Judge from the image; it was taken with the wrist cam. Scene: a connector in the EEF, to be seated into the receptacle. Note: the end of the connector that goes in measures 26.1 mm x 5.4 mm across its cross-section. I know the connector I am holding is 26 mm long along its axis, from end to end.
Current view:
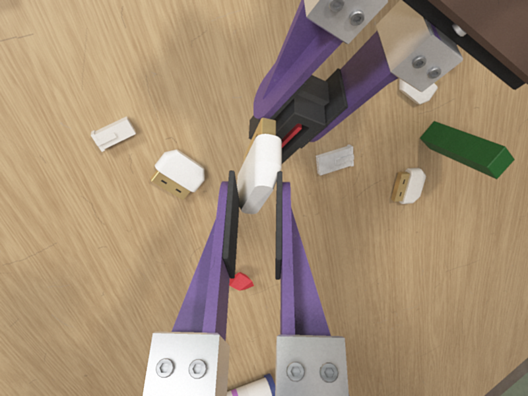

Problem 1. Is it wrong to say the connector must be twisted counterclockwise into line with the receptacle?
Yes
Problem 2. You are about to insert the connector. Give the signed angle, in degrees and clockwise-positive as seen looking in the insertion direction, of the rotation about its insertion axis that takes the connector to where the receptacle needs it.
+11°
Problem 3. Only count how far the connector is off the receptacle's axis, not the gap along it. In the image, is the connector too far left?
Yes
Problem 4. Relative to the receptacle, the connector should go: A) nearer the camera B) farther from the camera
B
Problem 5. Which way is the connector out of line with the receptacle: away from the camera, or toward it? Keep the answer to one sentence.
It is out of line toward the camera.
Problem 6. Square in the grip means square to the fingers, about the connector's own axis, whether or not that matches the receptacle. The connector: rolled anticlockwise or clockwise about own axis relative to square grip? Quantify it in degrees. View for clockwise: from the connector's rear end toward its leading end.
Clockwise, 18 degrees
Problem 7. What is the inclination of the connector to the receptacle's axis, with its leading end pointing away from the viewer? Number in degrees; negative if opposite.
0
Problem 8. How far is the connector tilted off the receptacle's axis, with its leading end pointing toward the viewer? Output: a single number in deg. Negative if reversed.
0
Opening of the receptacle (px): (286, 142)
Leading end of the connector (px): (258, 139)
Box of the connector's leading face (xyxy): [243, 116, 276, 159]
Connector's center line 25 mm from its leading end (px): (256, 198)
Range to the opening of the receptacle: 15.8 cm
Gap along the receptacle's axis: 8.7 mm
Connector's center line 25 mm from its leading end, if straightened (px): (256, 198)
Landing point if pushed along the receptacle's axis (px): (259, 121)
